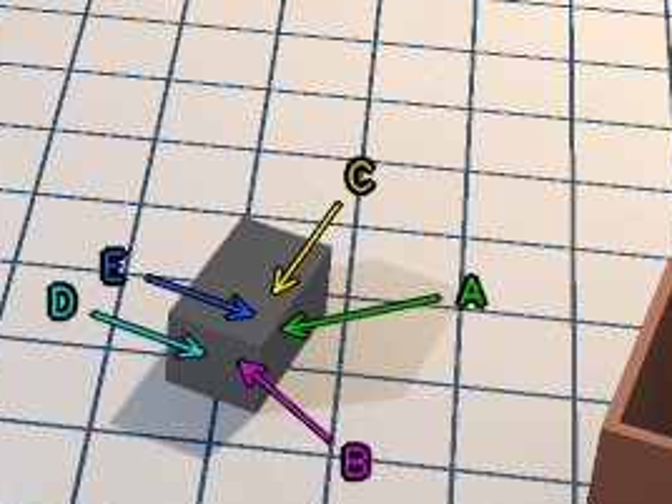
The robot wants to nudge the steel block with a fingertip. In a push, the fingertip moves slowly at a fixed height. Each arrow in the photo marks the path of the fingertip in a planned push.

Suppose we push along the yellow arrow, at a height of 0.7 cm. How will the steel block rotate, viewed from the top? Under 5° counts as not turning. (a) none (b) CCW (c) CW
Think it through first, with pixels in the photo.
The push goes from (338, 204) to (275, 291).
In the photo, it goes mostly down.
The center of mass is at (249, 313). Projected to the push's height, it's at (248, 328).
The push's line passes through the center of mass.
Pushing down, through the center of mass, slides it with almost no turn.
Answer: a
